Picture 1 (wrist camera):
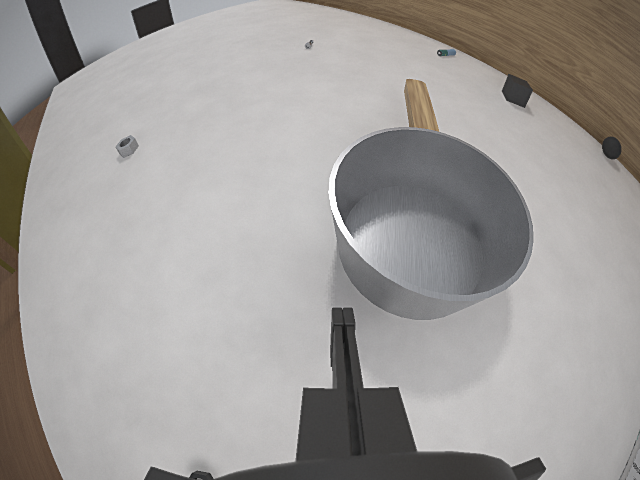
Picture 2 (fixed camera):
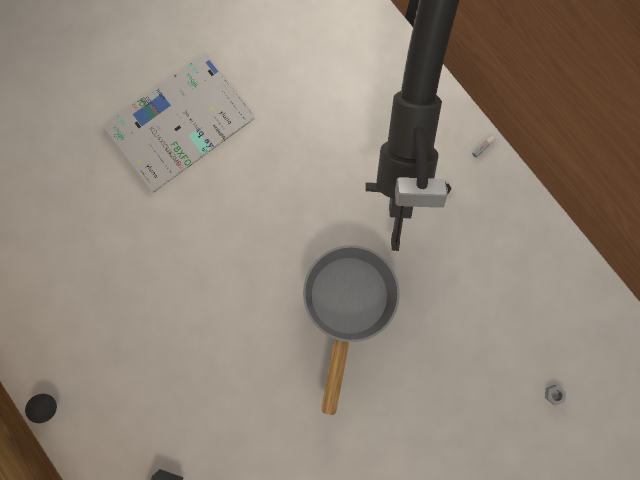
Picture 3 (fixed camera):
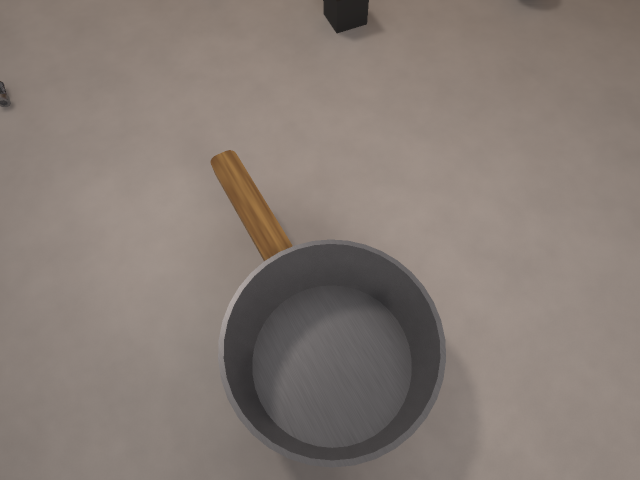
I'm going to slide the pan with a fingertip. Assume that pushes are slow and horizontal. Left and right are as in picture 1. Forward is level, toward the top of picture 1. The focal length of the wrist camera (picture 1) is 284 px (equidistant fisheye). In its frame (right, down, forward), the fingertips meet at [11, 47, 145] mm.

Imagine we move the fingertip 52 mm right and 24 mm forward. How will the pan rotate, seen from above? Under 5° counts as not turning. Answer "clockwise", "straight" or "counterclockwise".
counterclockwise
